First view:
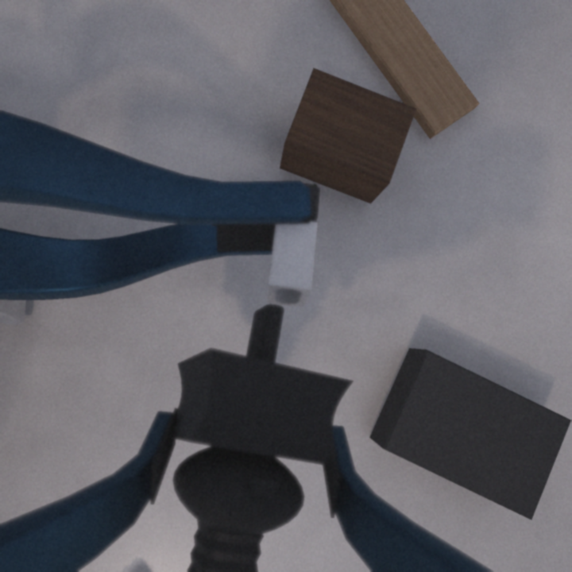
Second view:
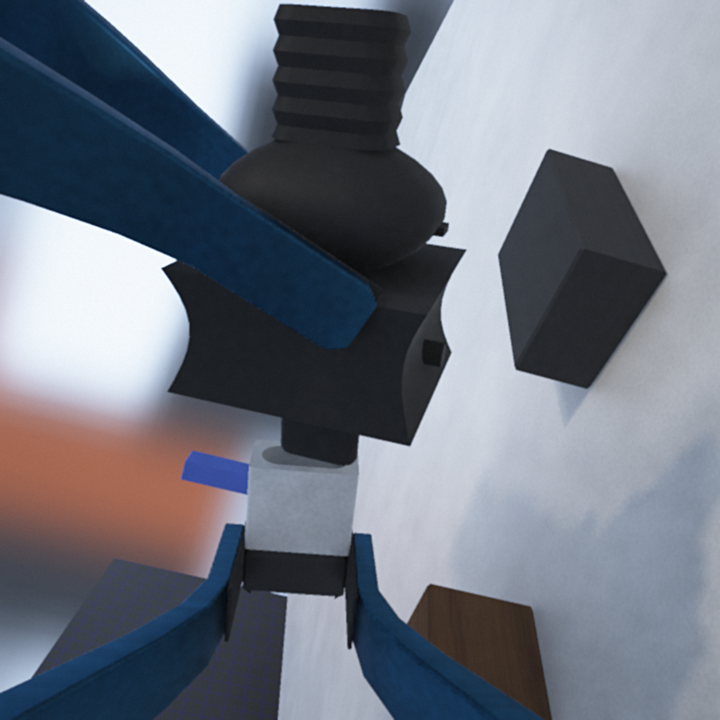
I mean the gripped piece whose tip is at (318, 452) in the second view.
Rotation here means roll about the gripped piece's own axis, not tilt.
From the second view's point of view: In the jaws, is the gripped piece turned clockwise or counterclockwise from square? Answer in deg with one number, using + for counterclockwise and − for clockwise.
-18
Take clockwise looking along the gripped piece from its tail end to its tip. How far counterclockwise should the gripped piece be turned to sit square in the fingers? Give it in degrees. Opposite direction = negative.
18
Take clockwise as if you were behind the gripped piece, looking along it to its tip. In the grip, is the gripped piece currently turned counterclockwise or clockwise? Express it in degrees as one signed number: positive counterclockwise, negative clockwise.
-18
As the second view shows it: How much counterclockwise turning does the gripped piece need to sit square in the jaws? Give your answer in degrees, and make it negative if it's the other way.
18
